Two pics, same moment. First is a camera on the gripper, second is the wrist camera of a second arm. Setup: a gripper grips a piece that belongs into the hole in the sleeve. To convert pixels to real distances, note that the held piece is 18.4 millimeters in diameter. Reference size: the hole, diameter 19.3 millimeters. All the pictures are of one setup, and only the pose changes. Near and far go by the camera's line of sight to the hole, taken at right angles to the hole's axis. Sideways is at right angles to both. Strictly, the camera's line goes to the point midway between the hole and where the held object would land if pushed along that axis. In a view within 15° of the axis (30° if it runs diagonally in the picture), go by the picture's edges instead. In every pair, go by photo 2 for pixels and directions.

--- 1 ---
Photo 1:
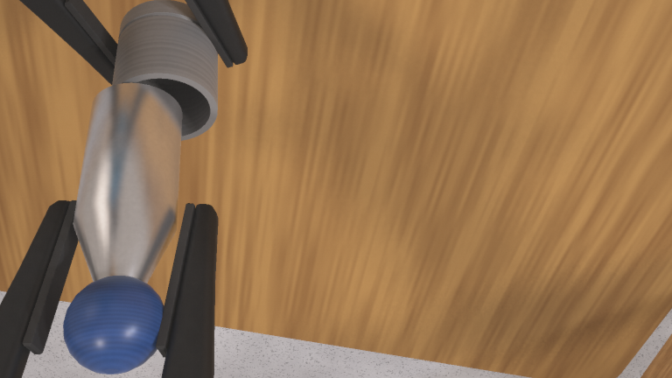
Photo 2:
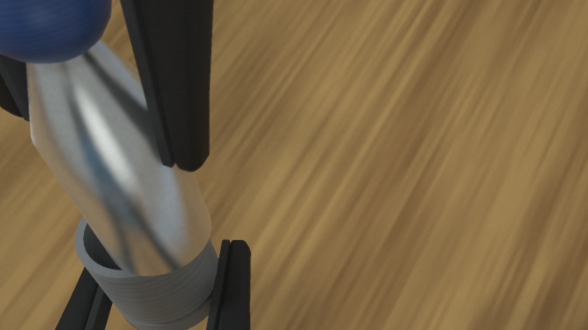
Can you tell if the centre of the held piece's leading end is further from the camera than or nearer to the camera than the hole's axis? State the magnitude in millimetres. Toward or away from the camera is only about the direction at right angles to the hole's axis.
nearer, 5 mm

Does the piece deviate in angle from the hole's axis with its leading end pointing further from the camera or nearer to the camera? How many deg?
0 degrees

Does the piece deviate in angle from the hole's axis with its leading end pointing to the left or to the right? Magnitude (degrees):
0 degrees
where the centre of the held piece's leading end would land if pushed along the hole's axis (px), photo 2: [162, 235]
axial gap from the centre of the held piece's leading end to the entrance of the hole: 0 mm

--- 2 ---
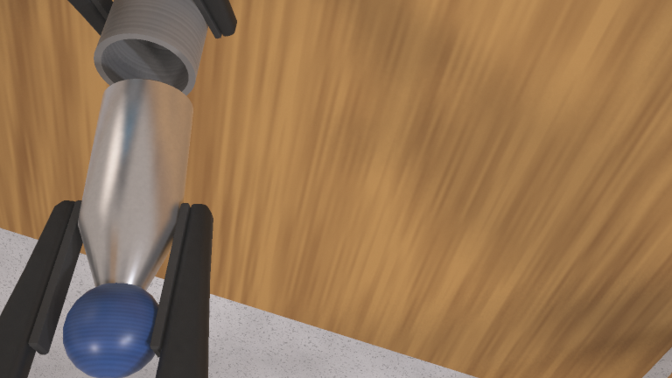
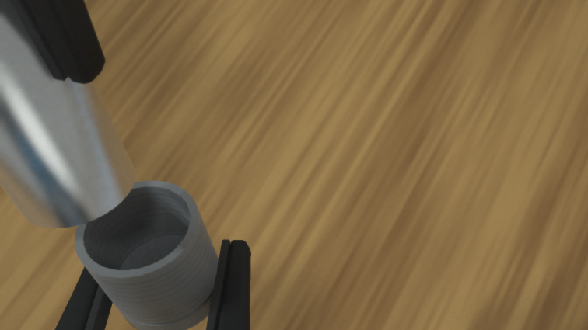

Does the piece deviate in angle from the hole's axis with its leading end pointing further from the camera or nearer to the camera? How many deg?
nearer, 6 degrees
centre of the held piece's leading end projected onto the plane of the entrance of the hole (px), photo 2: [108, 233]
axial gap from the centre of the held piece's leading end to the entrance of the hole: 13 mm
